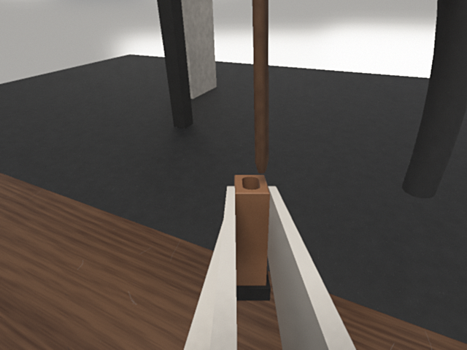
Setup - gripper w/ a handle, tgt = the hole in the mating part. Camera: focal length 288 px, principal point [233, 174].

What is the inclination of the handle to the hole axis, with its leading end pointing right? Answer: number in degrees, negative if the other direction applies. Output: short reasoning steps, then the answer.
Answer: Leading end at [262, 170]
50 mm back along its center line: [260, 9]
If it were straight, that would be at [267, 6]
The difference has a component of 7.2 px left
At about 3.42 px/mm, that's 7.2 / 3.42 = 2.1 mm
Its back end leans asin(2.1 / 50) = 2° that way, so its leading end points right
So: 2

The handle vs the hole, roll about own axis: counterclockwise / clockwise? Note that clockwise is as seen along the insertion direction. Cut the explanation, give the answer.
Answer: clockwise

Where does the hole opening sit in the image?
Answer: [250, 182]

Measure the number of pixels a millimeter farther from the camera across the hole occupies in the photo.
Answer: 1.0

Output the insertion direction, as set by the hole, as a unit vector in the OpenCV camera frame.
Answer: [0.00, 0.95, 0.32]

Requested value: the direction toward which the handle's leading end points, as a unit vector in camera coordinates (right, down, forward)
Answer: [0.04, 0.96, 0.27]

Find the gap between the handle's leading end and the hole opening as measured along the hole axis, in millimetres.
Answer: 4.3 mm

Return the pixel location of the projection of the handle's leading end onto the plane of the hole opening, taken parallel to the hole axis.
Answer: [261, 182]
